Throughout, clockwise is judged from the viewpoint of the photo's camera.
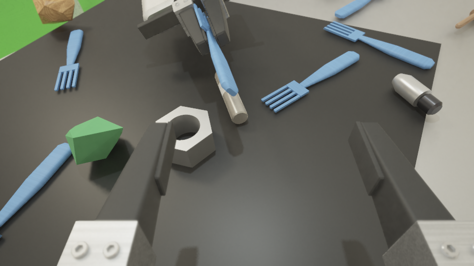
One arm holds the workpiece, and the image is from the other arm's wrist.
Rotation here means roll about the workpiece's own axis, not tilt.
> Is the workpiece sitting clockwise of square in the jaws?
No
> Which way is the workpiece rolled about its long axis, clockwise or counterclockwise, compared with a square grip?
Counterclockwise
